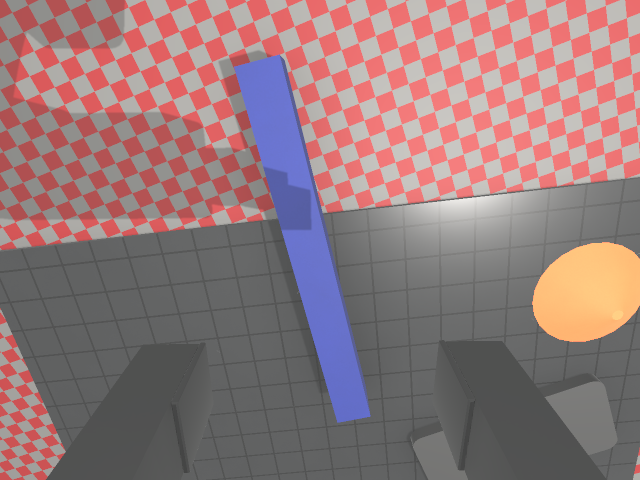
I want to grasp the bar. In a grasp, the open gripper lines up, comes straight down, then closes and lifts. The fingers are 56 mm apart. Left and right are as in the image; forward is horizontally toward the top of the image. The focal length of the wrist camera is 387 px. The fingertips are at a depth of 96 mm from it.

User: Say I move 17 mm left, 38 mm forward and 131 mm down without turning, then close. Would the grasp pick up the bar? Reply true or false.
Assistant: true

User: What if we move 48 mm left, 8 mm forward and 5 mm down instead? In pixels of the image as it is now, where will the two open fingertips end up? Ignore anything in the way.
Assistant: [25, 335] and [245, 333]

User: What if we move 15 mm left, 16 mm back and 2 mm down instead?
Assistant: [160, 418] and [370, 416]
